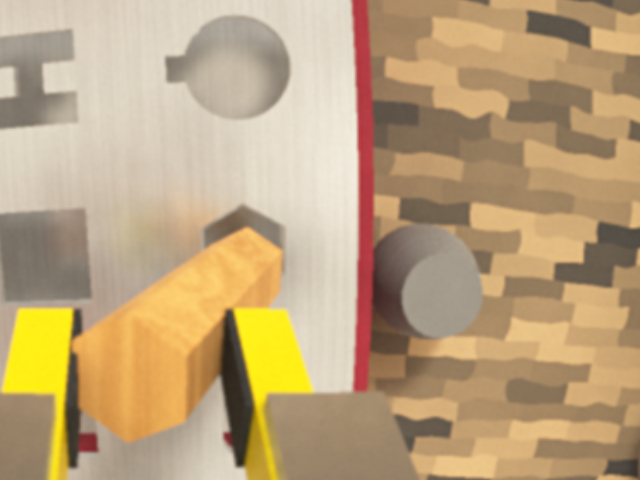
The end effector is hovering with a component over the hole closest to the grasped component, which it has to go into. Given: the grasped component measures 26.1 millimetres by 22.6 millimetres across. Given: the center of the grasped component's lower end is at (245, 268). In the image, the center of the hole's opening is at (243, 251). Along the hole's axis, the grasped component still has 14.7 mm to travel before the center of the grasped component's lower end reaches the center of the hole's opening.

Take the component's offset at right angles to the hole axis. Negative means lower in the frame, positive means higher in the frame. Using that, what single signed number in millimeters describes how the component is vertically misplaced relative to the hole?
-2.8 mm
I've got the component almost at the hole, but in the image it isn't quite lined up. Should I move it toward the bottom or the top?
top
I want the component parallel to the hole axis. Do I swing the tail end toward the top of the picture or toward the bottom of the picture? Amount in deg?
2° up
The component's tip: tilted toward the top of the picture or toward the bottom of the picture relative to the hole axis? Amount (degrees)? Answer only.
2° up
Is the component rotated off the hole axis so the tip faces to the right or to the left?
right
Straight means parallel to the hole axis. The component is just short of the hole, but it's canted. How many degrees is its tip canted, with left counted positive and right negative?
-15°
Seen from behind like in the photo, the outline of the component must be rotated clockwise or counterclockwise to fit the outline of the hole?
counterclockwise
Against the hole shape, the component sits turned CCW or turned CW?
CW
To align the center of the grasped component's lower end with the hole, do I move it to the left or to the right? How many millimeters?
0.1 mm left
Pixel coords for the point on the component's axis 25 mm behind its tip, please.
(226, 286)
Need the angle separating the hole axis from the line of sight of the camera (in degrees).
10
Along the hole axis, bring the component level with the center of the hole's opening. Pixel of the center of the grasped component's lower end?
(243, 259)
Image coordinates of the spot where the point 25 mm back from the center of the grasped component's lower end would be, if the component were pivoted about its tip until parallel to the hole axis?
(250, 284)
